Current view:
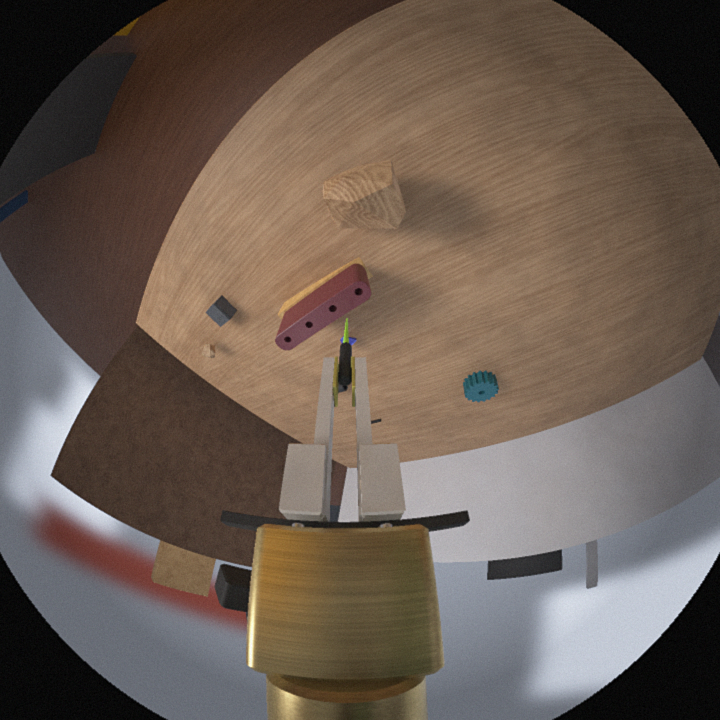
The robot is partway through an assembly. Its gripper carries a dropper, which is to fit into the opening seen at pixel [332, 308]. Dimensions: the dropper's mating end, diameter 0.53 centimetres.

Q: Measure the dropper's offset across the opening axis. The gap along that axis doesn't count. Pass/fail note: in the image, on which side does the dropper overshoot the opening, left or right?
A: Right
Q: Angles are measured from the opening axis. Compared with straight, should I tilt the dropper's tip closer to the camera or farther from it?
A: Closer to the camera.
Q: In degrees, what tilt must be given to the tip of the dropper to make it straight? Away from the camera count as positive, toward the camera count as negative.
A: -4°
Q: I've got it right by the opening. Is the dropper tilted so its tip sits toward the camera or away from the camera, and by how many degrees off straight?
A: Tip away from the camera, 4°
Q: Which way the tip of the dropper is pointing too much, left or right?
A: It points too much to the right.
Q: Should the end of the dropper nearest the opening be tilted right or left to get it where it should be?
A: left
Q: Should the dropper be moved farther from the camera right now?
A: No
